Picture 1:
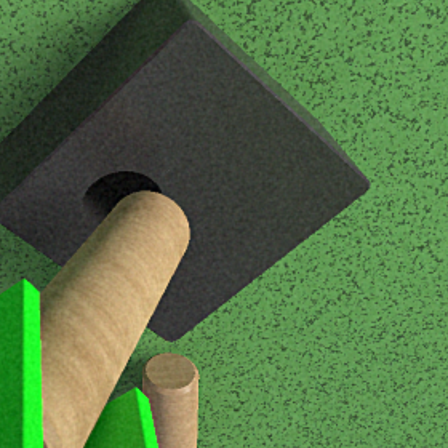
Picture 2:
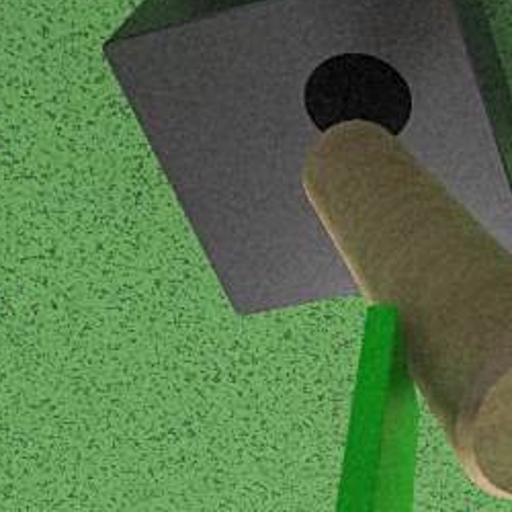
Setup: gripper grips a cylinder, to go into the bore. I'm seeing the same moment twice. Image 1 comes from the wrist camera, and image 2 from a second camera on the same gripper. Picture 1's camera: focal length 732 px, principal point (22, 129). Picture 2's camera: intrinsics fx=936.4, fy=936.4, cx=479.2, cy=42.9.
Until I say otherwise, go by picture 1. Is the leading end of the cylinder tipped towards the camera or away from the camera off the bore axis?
away

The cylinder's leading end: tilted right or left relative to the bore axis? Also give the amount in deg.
20° right

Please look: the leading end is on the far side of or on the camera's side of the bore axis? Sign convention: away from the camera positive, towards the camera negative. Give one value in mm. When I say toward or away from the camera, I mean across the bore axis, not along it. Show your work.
Picture 1: leading end at (150, 227), bore at (122, 206)
Picture 2: leading end at (351, 167), bore at (357, 101)
Let g be the gap along the axis, d the offset away from picture 1's camera, and s the offset to the right in picture 1
s ≈ 5.2 mm
In picture 1 it looks 6.2 mm out along the axis: 0.57 g + 0.82 d - 0.02 s = 6.2
In picture 2 it looks 2.6 mm across the axis (right is positive): -1.0 d + 0.04 s = 2.6
Solving: g = 14.5 mm, d = -2.4 mm
Answer: -2.4

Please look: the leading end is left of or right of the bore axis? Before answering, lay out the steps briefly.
Leading end at (150, 227), bore at (122, 206)
Gap along the axis ≈ 14.5 mm
Pushed straight in, it lands at (140, 193)
Its miss has a component of 20.7 px right
Scale that way ≈ 4.01 px/mm
Offset = 20.7 / 4.01 = 5.2 mm
Answer: right
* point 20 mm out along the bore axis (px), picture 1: (135, 255)
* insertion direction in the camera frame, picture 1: [-0.02, -0.46, 0.89]
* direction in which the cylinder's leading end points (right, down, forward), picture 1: [0.40, -0.24, 0.89]
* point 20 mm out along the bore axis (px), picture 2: (339, 158)
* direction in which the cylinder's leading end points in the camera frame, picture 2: [-0.36, -0.18, 0.92]
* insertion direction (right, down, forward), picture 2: [0.04, -0.44, 0.90]
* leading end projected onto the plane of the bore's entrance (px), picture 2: (363, 126)

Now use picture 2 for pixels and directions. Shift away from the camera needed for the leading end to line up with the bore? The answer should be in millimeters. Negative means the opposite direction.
-5.1

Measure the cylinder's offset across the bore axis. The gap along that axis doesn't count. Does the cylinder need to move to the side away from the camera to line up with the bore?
No

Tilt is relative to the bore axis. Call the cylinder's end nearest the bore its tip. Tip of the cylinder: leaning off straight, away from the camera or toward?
Away

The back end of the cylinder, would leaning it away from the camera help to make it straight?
Yes
